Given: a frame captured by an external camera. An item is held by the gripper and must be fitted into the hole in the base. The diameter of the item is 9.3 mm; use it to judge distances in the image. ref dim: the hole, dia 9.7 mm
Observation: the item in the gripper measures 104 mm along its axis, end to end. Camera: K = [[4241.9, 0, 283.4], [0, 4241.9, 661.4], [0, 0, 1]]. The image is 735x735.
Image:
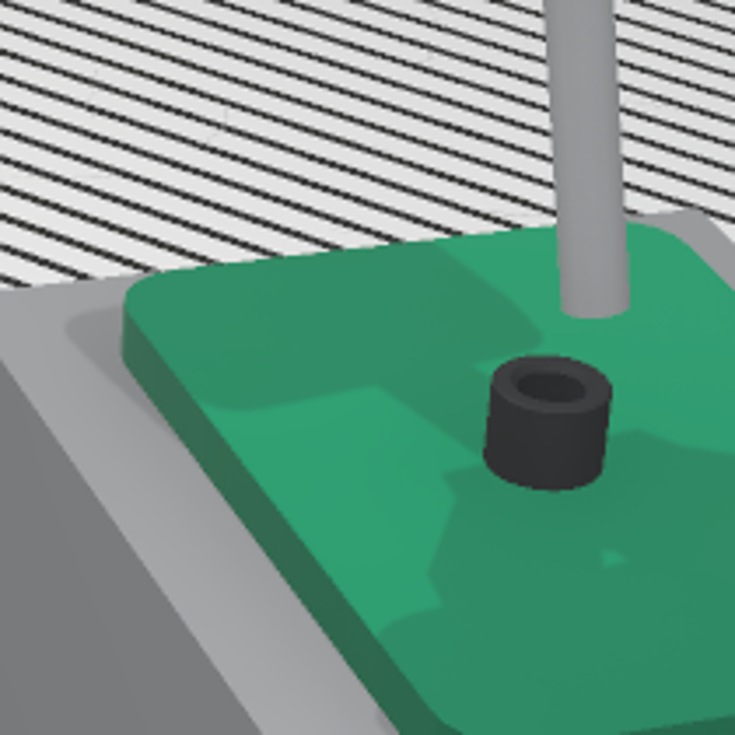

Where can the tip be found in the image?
(595, 306)
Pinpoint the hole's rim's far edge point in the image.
(554, 365)
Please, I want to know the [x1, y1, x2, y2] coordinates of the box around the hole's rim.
[517, 365, 587, 398]
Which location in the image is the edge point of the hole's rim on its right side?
(587, 385)
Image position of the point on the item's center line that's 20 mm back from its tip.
(587, 165)
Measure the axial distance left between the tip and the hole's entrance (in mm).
11.8
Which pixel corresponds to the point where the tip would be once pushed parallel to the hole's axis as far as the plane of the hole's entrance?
(586, 382)
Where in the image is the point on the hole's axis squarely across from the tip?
(561, 305)
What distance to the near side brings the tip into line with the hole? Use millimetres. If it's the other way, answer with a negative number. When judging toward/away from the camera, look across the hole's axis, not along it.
0.9
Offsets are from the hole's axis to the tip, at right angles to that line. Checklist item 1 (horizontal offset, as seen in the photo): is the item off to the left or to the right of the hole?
Right
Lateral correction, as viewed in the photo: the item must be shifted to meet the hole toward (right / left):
Left
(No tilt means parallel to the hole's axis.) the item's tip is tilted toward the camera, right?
yes
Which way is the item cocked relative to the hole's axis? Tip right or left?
right
